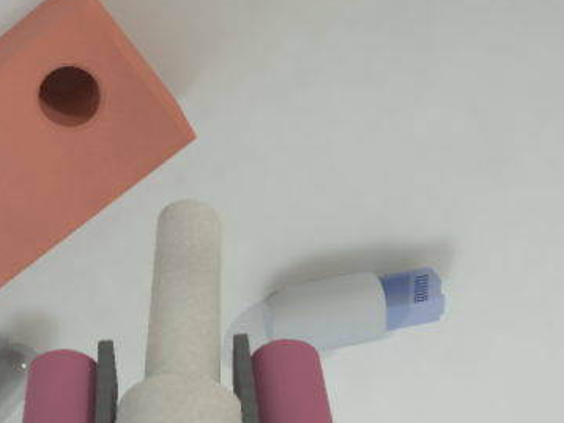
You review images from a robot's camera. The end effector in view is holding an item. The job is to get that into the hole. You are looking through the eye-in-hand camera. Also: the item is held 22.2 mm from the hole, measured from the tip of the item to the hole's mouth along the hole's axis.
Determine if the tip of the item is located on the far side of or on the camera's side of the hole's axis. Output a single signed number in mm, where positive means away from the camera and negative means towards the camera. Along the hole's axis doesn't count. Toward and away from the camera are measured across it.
+20.2
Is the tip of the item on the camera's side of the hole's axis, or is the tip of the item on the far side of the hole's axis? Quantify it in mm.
far side, 20.2 mm
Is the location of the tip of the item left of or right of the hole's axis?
right
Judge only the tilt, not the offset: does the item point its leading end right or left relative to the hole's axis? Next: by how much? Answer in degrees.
right, 16°
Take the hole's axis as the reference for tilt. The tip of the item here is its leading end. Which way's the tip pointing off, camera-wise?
Toward the camera.
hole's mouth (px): (69, 98)
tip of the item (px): (189, 224)
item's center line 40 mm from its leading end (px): (180, 412)
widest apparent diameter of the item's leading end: 64 px
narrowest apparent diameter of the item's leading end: 49 px
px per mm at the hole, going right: 5.6
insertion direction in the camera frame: [-0.18, -0.49, 0.86]
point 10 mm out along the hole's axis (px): (73, 116)
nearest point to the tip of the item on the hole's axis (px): (79, 141)
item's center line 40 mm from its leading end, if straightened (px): (245, 354)
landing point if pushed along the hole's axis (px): (167, 174)
